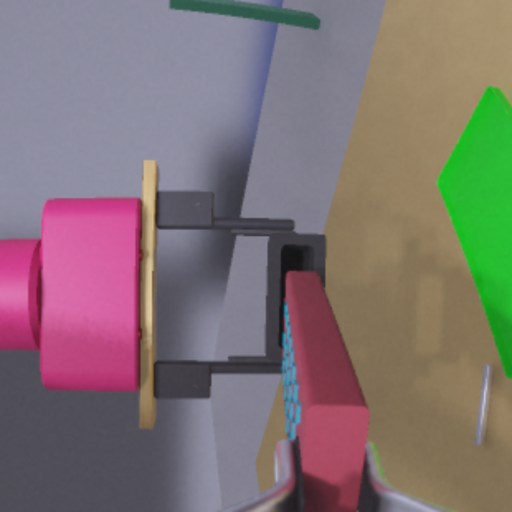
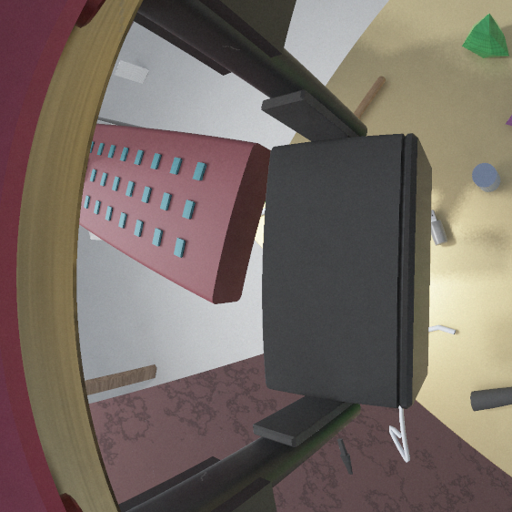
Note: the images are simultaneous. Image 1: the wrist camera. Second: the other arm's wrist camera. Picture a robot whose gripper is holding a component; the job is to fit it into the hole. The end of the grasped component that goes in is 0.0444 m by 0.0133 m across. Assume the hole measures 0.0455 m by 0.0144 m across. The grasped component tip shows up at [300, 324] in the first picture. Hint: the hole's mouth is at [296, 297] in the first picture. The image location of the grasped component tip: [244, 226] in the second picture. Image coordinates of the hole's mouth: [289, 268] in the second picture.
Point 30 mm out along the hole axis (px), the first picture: [302, 297]

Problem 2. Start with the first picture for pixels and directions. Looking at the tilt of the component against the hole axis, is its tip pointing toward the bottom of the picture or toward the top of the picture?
Up

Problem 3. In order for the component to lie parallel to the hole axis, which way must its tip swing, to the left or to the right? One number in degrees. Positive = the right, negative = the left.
-1

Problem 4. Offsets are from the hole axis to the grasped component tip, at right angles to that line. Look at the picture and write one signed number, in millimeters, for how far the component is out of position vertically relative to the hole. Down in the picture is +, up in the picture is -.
+11 mm
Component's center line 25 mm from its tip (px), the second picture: [188, 207]

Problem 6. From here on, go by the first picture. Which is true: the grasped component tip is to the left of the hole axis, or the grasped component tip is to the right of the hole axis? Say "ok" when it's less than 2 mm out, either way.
ok
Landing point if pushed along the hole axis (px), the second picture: [292, 224]
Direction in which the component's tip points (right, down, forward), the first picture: [0.04, -0.37, 0.93]
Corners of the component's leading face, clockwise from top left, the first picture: [286, 270], [319, 272], [313, 375], [281, 374]
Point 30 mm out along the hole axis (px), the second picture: [205, 265]

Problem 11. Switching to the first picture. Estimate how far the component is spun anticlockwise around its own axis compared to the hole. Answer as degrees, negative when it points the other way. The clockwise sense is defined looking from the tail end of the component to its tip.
0
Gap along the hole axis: 16 mm
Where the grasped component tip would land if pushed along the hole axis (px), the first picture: [297, 322]
